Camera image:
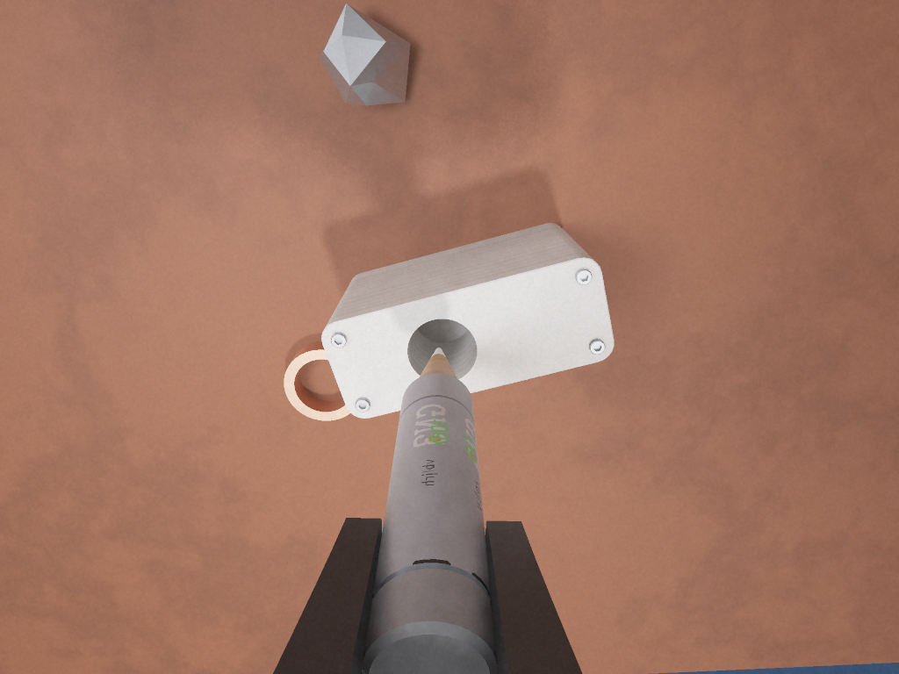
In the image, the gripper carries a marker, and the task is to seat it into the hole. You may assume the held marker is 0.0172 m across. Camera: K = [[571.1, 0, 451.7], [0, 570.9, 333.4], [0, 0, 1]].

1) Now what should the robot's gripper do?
It's lined up and straight, so guide it straight in.
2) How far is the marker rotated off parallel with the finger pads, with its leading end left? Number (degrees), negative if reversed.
0
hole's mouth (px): (442, 351)
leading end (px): (438, 350)
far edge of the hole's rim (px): (441, 383)
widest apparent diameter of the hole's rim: 70 px
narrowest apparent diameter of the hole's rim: 64 px
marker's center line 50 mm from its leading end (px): (436, 439)
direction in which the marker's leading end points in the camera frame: [-0.01, -0.36, 0.93]
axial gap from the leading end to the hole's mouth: 1 mm
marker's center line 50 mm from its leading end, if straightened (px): (436, 439)
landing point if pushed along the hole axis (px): (438, 348)
